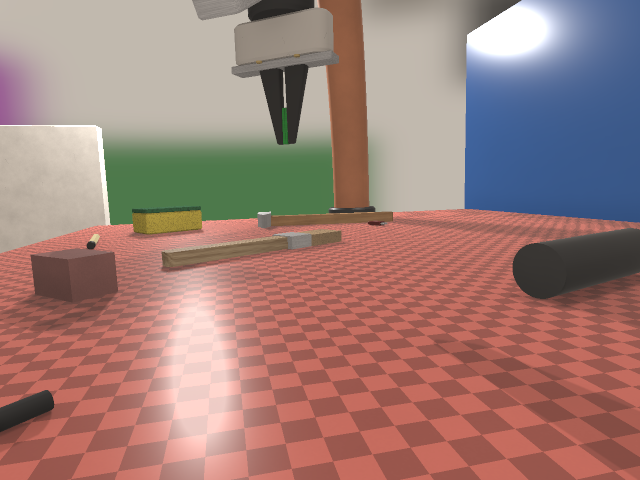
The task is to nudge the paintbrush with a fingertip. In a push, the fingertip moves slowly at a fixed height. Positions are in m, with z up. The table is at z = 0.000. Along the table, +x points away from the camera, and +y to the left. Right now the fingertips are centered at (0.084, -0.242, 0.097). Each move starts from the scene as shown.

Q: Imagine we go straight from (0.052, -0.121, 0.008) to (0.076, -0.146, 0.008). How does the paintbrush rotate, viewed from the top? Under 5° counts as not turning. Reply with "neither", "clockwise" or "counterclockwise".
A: neither

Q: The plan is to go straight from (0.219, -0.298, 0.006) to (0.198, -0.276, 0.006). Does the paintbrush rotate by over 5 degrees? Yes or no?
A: No

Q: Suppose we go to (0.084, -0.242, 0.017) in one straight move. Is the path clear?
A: Yes

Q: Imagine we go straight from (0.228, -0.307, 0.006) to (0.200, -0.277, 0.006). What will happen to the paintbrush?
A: It slides along with almost no turn.
